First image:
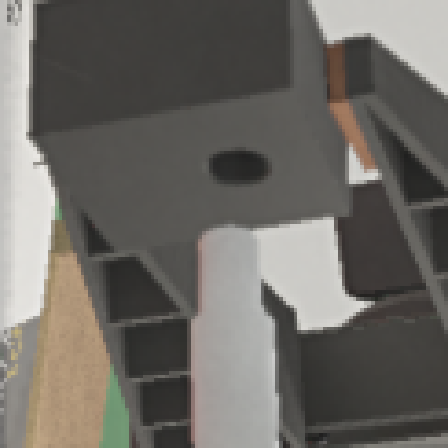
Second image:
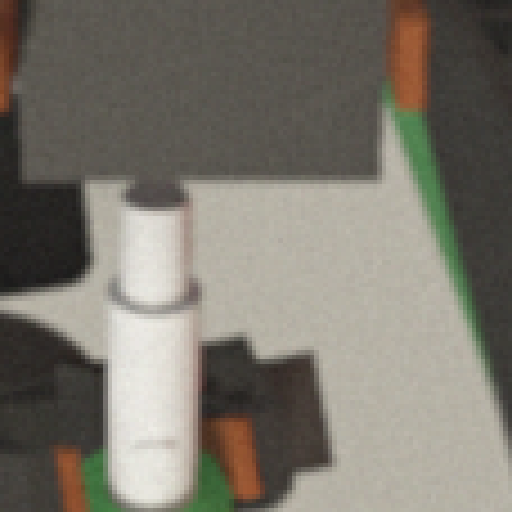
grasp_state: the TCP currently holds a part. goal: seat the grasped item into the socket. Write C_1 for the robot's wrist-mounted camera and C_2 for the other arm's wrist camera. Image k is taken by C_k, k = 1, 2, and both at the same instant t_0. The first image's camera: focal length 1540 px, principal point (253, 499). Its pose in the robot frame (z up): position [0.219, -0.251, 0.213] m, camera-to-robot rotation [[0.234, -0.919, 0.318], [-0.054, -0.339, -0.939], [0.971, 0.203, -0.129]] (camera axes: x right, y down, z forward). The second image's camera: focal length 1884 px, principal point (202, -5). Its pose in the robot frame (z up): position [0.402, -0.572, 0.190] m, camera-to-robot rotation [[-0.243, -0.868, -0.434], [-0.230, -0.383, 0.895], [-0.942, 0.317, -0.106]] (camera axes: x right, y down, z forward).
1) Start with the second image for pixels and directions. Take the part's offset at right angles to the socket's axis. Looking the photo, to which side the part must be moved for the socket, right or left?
Left
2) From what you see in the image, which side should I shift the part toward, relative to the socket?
The left
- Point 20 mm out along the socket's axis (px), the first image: (240, 317)
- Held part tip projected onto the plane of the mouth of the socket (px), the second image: (154, 101)
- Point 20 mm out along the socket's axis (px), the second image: (147, 284)
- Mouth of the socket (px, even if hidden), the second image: (145, 107)
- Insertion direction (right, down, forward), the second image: [0.00, -0.92, -0.39]
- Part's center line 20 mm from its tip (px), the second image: (153, 364)
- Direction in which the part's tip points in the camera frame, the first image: [-0.04, -0.94, 0.34]
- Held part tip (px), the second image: (155, 195)
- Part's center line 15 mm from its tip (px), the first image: (232, 356)
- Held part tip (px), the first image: (228, 241)
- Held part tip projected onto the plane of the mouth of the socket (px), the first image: (227, 163)
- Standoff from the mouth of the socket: 10 mm
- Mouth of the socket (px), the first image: (238, 168)
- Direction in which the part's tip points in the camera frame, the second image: [0.02, -0.92, -0.39]
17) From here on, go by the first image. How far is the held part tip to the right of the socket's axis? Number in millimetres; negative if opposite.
-1
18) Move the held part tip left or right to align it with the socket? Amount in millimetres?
Right, 1 mm
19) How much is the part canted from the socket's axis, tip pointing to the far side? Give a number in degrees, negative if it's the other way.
0
